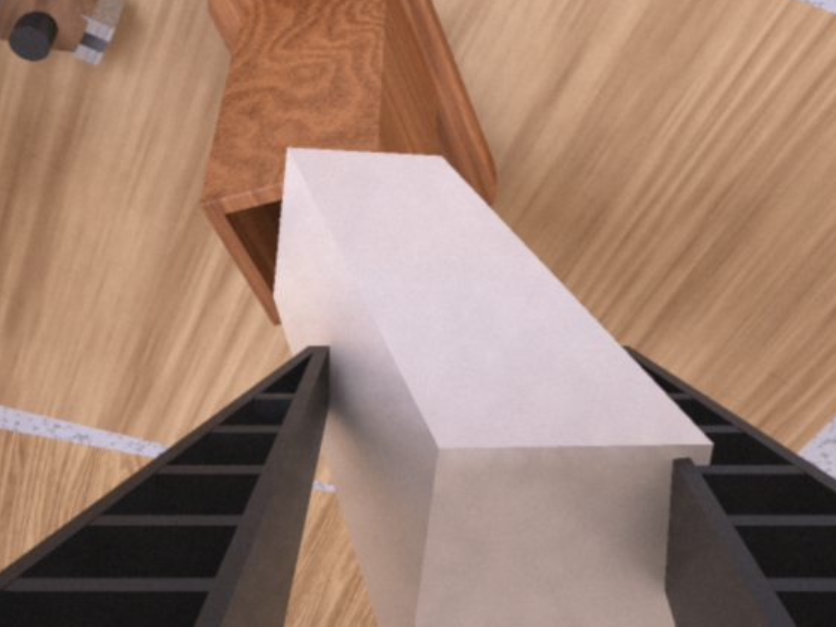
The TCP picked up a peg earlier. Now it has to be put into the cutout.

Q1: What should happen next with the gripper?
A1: Tilt the peg's back end 11.4 degrees to the left and 25.0 degrees away from the viewer, pivoting on its tip. Roll it 28.5 degrees anticlockwise, as seen from its back end. Shift the peg 7.2 mm to the left and 19.6 mm away from the viewer. Then guide it straight in.

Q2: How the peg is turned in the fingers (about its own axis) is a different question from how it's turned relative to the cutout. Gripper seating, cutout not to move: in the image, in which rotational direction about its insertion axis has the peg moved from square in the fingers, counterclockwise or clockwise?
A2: Clockwise

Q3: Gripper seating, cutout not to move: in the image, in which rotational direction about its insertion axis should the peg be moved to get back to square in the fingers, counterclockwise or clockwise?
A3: Counterclockwise
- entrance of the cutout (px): [322, 248]
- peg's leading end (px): [357, 226]
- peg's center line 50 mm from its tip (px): [412, 320]
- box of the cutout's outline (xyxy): [223, 177, 415, 312]
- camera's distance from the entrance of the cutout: 27.1 cm
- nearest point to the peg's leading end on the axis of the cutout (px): [318, 288]
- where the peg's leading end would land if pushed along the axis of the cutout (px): [360, 186]
